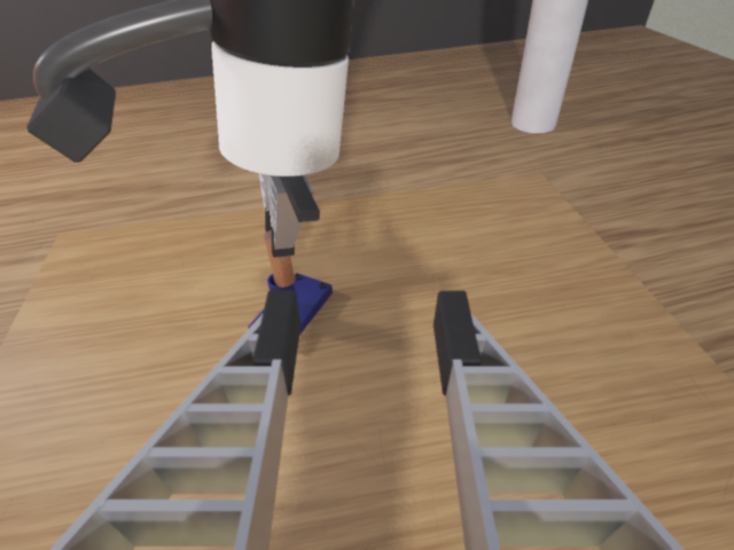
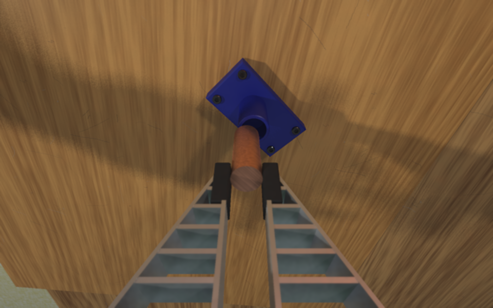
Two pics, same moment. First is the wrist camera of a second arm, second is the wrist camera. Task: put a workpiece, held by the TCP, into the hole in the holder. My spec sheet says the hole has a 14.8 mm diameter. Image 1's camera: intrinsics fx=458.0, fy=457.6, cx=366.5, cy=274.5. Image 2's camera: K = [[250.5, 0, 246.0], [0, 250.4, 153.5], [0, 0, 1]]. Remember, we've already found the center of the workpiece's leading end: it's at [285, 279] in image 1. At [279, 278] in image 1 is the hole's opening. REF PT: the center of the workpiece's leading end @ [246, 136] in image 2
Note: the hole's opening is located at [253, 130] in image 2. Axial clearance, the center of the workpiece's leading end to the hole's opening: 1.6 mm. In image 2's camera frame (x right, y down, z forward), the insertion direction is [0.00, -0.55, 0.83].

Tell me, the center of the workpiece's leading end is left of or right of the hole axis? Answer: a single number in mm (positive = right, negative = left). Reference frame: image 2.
-4.2
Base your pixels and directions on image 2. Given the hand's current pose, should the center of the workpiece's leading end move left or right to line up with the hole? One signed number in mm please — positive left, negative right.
-4.2
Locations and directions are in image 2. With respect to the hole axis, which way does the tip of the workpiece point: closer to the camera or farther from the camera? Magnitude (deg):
farther, 1.6 degrees
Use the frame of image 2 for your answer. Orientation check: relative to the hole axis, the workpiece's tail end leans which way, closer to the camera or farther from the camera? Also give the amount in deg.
closer, 1.6 degrees
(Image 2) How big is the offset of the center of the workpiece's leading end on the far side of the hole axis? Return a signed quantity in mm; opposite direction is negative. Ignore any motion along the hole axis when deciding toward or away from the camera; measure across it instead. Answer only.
3.2
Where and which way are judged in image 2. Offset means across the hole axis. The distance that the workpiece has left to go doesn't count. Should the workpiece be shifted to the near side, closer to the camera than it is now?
Yes
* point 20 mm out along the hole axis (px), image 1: [275, 257]
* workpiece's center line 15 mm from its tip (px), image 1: [281, 264]
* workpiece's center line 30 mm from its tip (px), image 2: [246, 166]
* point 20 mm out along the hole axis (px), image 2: [254, 148]
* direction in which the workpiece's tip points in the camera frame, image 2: [0.00, -0.53, 0.85]
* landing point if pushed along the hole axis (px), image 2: [246, 135]
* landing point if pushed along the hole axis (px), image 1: [285, 281]
